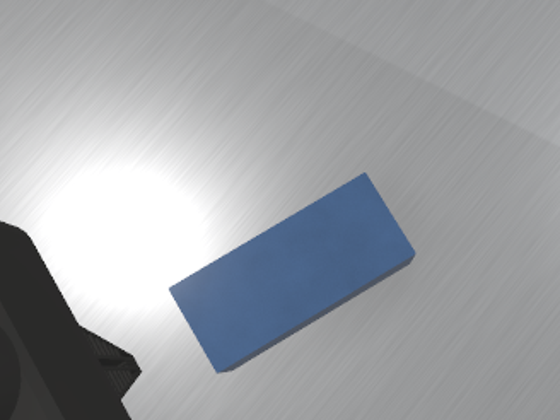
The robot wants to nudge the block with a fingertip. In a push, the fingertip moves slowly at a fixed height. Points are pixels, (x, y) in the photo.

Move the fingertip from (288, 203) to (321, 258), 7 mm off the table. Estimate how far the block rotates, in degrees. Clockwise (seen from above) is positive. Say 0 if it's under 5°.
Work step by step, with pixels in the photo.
In the photo, it goes mostly down.
The center of mass is at (296, 275).
The push's line passes right of the center of mass.
Pushing down, right of the center of mass, turns it clockwise.
Answer: 25
